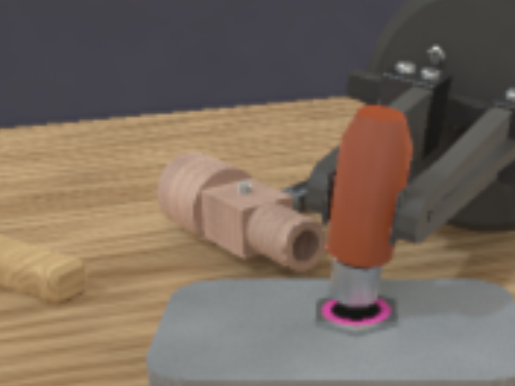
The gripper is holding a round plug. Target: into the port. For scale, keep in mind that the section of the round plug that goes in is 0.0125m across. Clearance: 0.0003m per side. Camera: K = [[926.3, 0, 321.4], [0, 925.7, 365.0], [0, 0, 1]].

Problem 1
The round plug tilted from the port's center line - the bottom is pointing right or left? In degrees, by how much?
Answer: 8° left
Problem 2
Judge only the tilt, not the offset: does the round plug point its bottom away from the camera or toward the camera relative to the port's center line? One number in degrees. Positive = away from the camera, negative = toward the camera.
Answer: +3
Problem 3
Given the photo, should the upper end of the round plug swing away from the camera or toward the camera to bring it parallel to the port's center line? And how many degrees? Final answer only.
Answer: 3° away
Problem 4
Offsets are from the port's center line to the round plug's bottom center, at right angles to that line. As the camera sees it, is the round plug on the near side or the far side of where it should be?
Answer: the far side
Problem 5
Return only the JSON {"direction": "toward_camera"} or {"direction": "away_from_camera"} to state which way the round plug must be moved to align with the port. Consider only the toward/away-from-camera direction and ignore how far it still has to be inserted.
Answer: {"direction": "toward_camera"}
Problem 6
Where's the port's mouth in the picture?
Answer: [356, 309]
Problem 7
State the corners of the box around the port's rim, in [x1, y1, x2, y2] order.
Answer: [330, 298, 382, 321]
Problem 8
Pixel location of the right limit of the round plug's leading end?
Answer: [368, 302]
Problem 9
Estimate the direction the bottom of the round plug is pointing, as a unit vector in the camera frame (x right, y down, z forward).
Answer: [-0.12, 0.83, 0.55]
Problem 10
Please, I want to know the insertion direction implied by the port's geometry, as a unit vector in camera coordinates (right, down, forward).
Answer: [0.02, 0.87, 0.50]
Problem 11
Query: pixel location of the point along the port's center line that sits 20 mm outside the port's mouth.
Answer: [356, 235]
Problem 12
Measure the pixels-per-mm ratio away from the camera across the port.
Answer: 1.8
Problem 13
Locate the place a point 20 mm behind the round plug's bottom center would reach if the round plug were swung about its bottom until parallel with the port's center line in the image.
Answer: [351, 226]
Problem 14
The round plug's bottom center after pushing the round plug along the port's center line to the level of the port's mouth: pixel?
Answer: [352, 303]
